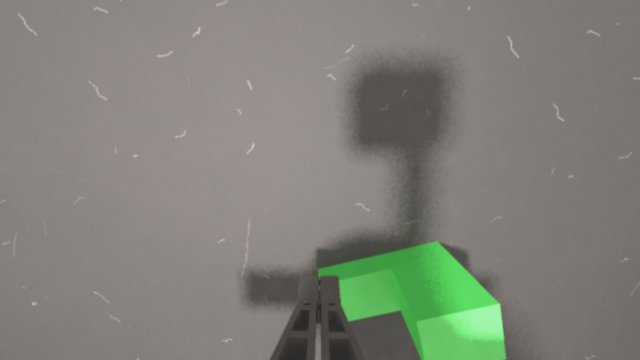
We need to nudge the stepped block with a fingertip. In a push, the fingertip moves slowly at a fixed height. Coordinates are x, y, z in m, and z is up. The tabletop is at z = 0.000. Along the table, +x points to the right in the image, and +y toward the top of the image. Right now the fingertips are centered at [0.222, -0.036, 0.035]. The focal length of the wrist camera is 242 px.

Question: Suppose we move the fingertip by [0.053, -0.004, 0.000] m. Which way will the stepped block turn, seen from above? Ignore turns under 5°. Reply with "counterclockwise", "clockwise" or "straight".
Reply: clockwise

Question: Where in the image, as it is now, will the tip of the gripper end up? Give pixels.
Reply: [419, 292]

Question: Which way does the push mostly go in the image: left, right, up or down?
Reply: right

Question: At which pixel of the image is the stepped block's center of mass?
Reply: [410, 294]

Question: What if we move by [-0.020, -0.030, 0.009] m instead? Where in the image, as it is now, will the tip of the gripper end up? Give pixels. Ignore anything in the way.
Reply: [280, 346]
